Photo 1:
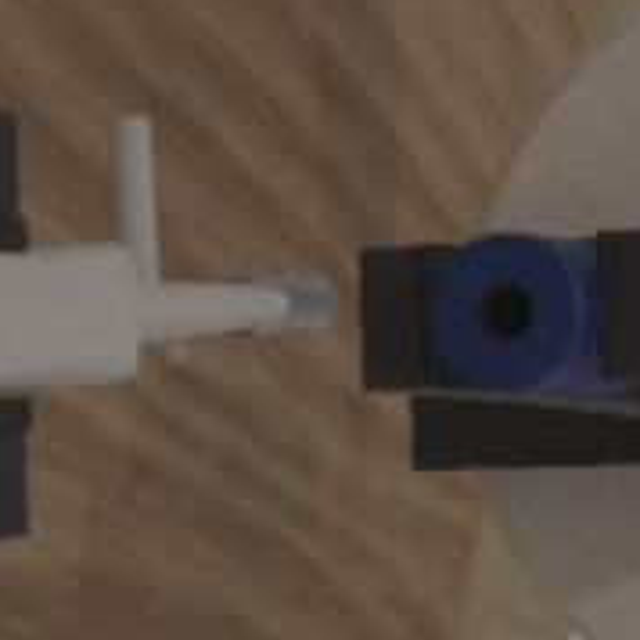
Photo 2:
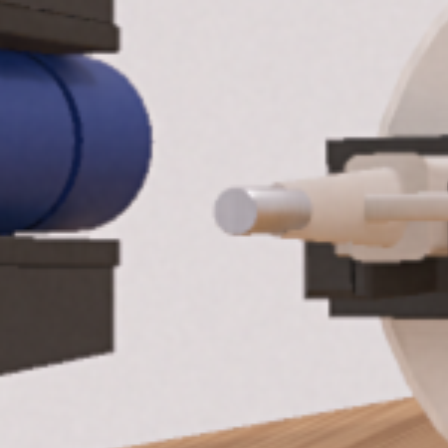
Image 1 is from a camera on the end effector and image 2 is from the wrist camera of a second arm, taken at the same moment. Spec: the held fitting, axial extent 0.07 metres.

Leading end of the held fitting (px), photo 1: (311, 303)
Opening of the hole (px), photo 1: (503, 311)
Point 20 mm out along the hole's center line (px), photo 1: (406, 300)
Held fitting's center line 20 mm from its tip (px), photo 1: (185, 309)
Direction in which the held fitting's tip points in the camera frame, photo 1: [0.52, -0.07, 0.85]
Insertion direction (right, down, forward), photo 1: [0.52, -0.01, 0.86]
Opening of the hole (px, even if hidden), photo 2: (77, 144)
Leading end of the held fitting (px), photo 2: (235, 211)
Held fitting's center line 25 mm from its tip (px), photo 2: (343, 208)
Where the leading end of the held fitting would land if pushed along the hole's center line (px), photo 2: (77, 216)
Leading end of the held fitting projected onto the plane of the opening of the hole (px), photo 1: (440, 316)
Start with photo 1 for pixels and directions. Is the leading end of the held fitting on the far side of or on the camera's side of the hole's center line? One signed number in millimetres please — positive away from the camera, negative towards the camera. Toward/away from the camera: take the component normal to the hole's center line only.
4.8
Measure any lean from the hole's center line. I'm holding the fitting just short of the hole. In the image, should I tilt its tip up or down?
Down
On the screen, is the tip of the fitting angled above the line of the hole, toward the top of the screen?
Yes
